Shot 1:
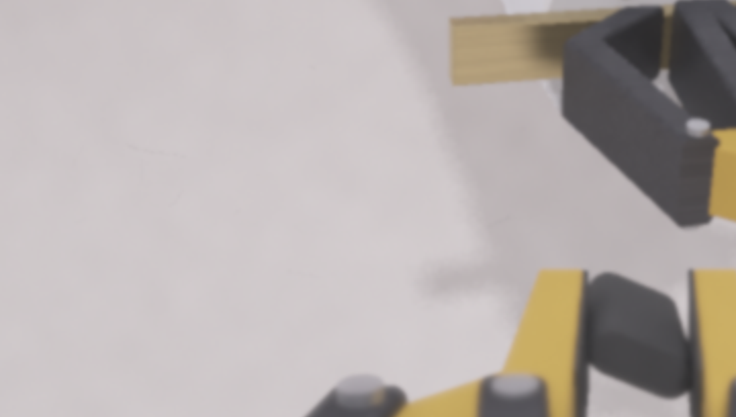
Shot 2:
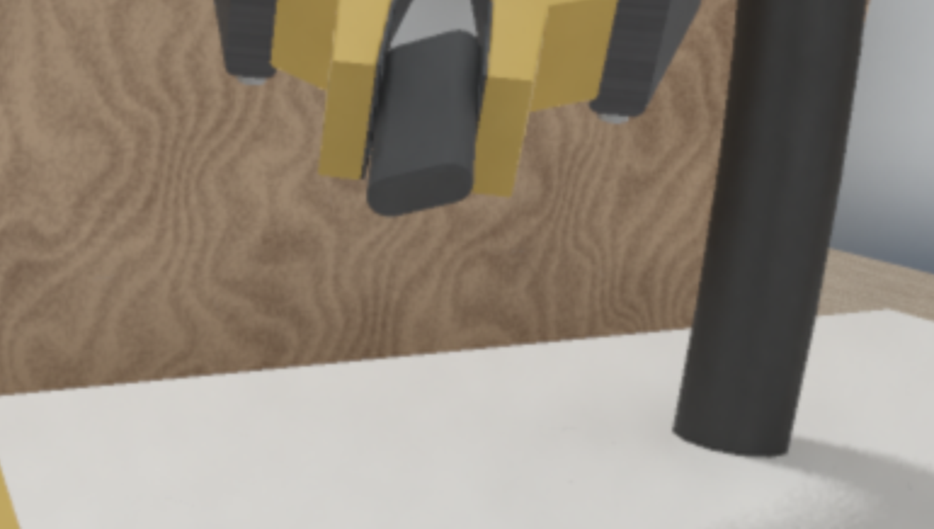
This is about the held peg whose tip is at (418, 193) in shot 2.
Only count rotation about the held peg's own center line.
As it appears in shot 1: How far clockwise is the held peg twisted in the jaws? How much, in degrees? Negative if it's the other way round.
23
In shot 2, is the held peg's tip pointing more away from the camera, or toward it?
Toward
